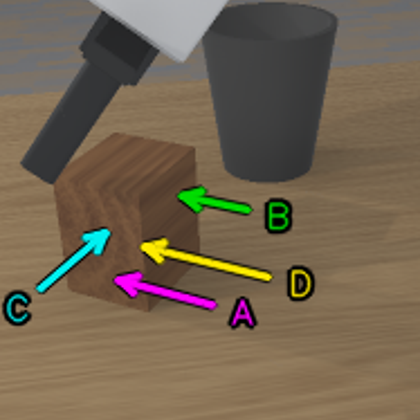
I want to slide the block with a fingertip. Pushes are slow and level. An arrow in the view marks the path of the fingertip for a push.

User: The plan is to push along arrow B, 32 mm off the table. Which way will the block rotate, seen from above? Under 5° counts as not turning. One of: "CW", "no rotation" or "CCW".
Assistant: CCW
